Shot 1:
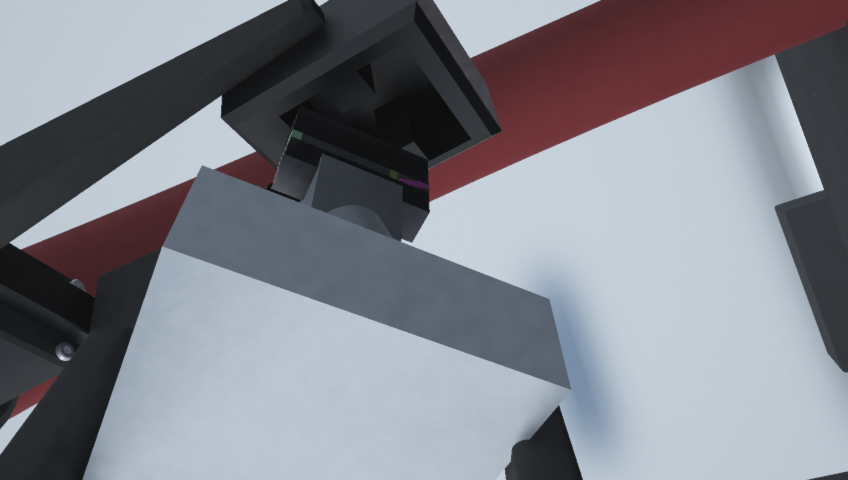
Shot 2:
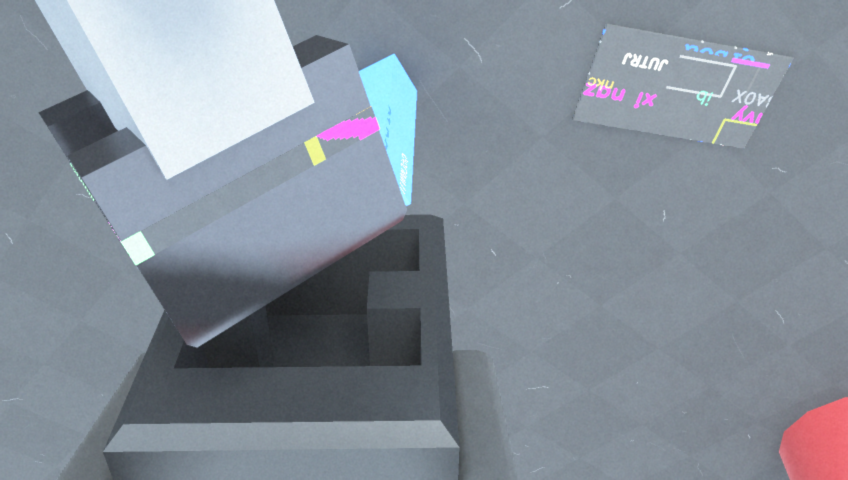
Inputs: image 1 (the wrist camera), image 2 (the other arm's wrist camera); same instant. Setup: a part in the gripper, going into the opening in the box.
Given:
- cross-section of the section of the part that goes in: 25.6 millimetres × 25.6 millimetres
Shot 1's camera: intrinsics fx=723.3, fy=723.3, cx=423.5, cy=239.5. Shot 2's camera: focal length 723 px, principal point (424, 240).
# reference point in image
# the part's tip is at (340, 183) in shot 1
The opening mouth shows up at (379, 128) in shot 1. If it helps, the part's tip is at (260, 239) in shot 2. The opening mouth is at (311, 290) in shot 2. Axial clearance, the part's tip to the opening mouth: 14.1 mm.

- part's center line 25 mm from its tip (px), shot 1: (327, 260)
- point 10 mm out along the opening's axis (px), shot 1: (384, 160)
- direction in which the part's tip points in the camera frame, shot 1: [-0.01, -0.57, 0.82]
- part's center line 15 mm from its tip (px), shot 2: (202, 123)
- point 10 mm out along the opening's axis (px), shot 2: (304, 227)
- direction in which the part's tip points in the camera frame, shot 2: [0.27, 0.79, 0.54]
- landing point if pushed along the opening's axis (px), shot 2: (275, 333)
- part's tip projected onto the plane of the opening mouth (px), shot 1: (335, 136)
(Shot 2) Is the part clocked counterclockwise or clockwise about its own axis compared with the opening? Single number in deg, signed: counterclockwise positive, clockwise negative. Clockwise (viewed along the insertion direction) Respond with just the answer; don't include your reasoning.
34
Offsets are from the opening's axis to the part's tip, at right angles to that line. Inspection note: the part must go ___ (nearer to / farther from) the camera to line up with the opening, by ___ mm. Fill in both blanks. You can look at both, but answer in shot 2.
Farther from, 7.6 mm
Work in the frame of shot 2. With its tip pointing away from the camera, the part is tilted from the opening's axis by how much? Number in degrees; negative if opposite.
-4
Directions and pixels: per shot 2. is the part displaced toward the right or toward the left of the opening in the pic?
toward the left
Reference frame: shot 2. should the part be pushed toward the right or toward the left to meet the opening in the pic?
toward the right
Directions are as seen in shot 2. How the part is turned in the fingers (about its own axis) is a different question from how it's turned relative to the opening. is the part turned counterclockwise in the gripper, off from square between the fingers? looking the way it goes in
no
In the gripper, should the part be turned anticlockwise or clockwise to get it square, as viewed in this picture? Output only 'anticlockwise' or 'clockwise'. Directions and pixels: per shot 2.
anticlockwise
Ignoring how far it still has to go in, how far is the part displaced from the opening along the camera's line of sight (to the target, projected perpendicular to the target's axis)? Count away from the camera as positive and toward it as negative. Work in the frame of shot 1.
+0.8 mm
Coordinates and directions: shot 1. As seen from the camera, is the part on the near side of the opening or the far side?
far
